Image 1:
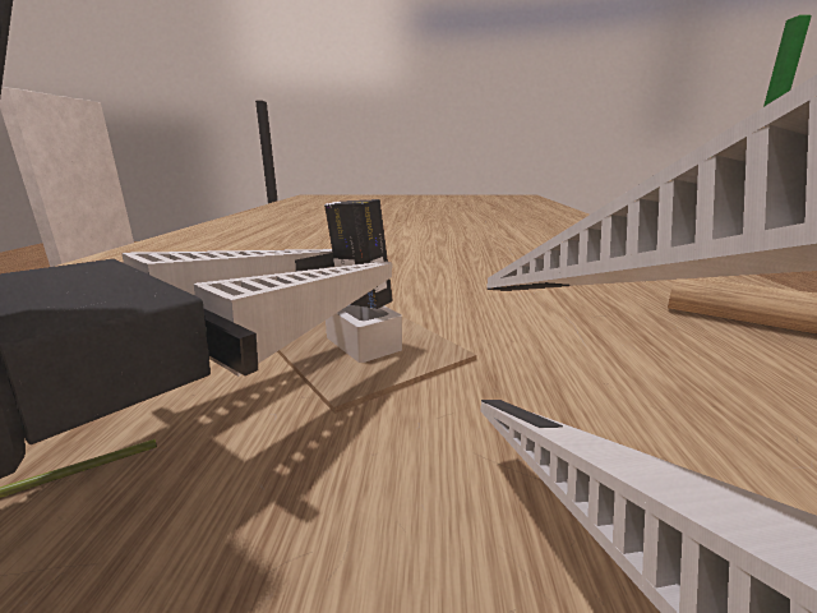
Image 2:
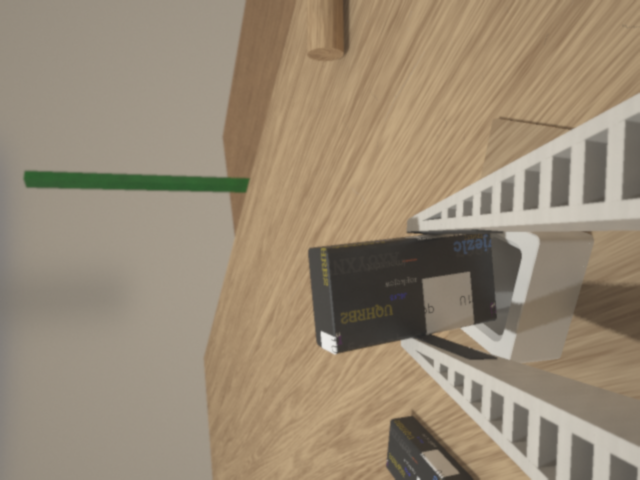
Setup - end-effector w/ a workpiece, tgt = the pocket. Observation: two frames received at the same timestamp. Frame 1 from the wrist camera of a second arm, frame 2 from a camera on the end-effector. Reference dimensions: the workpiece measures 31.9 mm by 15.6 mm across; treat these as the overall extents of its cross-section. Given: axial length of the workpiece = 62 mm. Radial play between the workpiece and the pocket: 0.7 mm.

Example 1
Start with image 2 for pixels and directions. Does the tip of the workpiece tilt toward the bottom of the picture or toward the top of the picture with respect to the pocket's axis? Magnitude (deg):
5 degrees up

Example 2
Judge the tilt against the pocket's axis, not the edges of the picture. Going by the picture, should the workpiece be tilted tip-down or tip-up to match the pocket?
tip-down

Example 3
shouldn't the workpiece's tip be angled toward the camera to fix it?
yes

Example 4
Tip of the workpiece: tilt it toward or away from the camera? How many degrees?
Toward, 2°

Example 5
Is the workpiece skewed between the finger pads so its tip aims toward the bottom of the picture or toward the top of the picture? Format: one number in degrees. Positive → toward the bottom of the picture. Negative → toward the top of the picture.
-9

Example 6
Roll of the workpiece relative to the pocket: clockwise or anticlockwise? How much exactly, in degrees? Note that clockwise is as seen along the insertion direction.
19 degrees anticlockwise

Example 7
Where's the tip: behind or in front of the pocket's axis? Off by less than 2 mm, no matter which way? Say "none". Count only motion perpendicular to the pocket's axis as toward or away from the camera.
none

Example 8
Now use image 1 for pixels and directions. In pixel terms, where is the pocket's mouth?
[361, 309]

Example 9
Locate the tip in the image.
[366, 302]

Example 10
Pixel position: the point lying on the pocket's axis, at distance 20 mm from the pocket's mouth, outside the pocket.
[360, 279]

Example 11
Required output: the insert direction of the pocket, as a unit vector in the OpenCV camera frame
[0.00, 0.94, 0.35]

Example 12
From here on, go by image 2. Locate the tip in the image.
[478, 274]

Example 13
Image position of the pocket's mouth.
[492, 286]

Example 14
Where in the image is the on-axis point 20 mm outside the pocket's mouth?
[445, 288]

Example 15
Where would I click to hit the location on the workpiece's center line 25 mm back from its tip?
[420, 283]

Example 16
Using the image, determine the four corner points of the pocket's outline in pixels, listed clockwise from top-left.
[487, 235], [519, 250], [497, 338], [469, 316]

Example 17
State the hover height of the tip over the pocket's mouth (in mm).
6

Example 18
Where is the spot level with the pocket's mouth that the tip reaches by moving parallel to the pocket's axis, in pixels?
[492, 273]

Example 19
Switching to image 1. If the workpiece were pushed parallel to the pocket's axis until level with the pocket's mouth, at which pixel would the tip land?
[367, 311]

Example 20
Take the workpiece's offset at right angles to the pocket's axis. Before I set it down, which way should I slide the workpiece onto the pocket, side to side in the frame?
Left

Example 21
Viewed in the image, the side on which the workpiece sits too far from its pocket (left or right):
Right
